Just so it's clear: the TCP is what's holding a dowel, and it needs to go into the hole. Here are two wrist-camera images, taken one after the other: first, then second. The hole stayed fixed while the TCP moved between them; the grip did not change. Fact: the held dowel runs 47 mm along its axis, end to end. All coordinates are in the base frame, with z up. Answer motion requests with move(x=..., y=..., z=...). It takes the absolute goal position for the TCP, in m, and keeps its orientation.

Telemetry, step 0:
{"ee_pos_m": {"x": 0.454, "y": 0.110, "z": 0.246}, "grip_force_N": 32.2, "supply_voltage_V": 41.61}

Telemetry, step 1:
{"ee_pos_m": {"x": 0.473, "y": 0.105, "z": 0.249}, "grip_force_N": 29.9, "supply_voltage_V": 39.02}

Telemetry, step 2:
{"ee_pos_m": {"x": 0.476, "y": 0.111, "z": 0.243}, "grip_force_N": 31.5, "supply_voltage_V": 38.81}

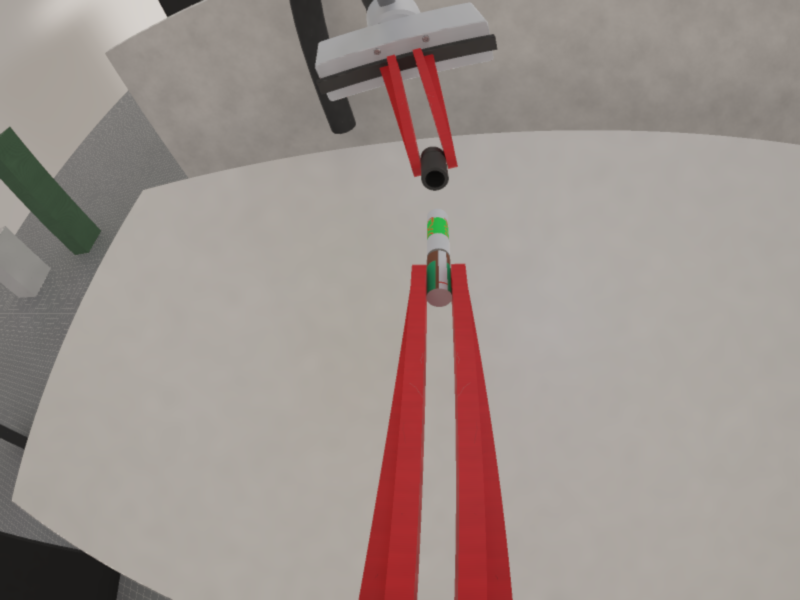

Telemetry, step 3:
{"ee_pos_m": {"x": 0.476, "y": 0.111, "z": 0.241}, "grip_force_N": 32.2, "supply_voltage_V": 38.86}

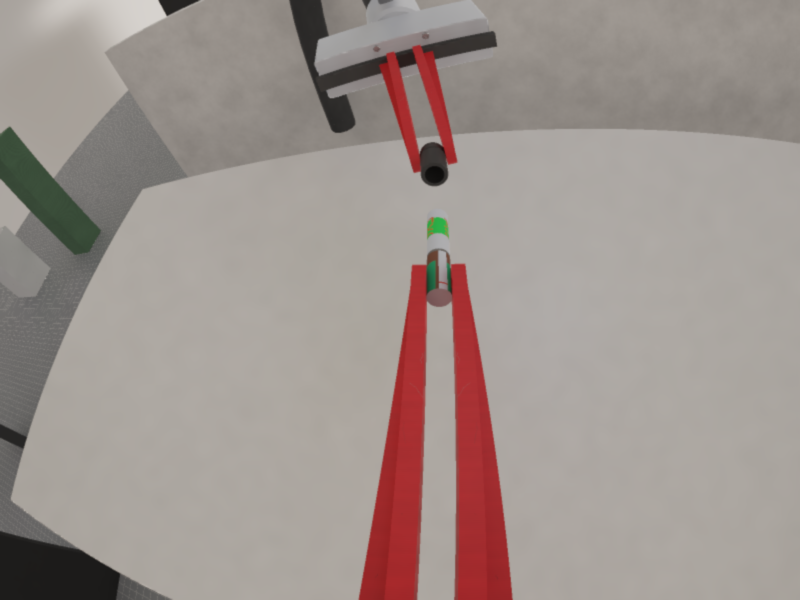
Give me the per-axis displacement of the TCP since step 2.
{"x": 0.000, "y": 0.000, "z": -0.002}
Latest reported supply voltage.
38.86 V
